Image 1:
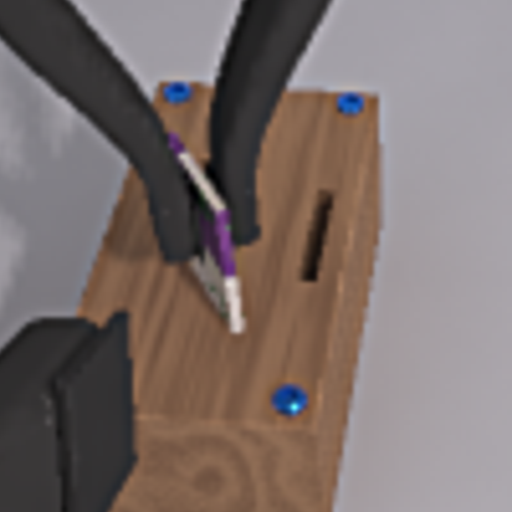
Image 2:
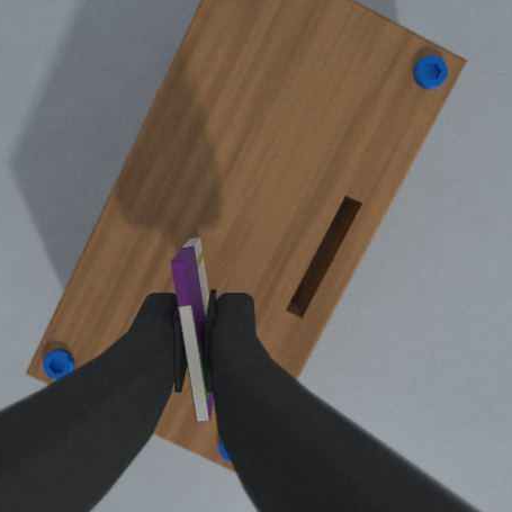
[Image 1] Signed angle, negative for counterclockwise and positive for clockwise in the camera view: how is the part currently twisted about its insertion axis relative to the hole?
-35°

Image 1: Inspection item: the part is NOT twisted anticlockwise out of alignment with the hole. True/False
False

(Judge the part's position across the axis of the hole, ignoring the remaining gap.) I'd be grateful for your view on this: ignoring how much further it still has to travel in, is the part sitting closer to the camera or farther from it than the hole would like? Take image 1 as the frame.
closer

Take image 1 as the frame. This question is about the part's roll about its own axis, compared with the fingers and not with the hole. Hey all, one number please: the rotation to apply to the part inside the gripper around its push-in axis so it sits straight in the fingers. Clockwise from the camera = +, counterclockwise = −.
8°

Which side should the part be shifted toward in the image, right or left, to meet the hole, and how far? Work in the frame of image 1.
Right, 21.5 mm
